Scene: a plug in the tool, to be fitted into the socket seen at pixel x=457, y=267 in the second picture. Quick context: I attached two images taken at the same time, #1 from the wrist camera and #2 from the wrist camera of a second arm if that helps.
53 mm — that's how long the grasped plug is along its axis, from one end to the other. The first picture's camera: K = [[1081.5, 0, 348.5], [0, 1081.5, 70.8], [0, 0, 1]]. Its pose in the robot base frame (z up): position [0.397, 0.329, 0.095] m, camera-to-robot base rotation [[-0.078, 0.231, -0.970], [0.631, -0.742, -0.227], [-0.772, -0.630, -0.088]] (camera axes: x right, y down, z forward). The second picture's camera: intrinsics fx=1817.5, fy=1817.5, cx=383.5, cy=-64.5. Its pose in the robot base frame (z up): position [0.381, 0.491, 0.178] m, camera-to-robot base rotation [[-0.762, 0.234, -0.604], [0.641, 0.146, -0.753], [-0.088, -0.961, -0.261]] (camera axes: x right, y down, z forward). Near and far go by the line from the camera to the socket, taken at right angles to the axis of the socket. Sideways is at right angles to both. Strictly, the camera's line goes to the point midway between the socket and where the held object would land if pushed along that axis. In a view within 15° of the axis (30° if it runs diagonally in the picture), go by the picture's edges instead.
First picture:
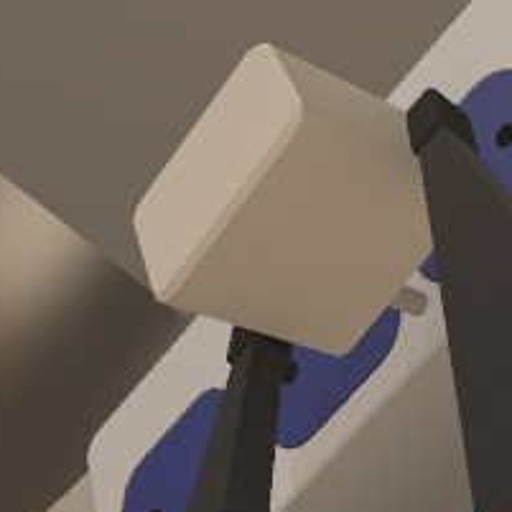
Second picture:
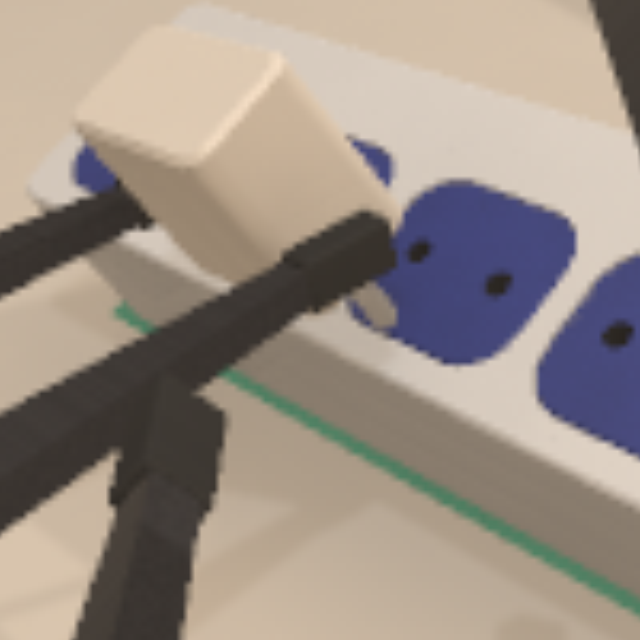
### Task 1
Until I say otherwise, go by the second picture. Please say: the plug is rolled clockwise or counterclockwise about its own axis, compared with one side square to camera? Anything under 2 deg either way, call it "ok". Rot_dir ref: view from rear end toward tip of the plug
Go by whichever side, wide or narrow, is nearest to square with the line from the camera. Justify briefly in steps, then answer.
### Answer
Across its tip, its midline runs from [344, 315] to [360, 295]
Square to the camera, that would run from [342, 313] to [362, 296]
So it's rolled about 17° counterclockwise
So: counterclockwise

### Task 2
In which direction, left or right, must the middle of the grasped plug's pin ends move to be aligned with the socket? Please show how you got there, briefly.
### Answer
Tip at [352, 305], socket at [457, 267]
Gap along the axis ≈ 2.0 mm
Pushed straight in, it lands at [358, 312]
Its miss has a component of 106.4 px left
Scale that way ≈ 6.14 px/mm
Offset = 106.4 / 6.14 = 17.3 mm
So: right

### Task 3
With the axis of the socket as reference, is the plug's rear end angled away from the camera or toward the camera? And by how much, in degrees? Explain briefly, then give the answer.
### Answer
Tip at [352, 305]
50 mm back along its center line: [181, 101]
If it were straight, that would be at [193, 105]
The difference has a component of 11.0 px away from the camera
At about 3.62 px/mm, that's 11.0 / 3.62 = 3.0 mm
Its rear end leans asin(3.0 / 50) = 3° that way, so its tip points toward the camera
So: 3 deg away

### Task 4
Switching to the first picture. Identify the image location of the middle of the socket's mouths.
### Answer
[471, 173]

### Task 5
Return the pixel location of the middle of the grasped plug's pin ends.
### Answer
[453, 265]

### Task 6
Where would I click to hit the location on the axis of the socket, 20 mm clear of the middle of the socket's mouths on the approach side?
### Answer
[398, 130]

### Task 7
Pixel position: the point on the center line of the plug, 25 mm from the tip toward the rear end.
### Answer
[347, 223]

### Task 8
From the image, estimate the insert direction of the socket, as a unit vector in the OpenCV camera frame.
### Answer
[0.70, 0.42, 0.57]

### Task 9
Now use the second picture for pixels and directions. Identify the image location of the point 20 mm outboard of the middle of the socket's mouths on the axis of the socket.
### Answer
[401, 190]

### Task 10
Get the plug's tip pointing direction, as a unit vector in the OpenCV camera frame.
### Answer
[0.51, 0.71, 0.48]

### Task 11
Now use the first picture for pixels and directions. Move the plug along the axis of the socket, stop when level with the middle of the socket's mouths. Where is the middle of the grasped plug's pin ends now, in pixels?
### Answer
[460, 269]
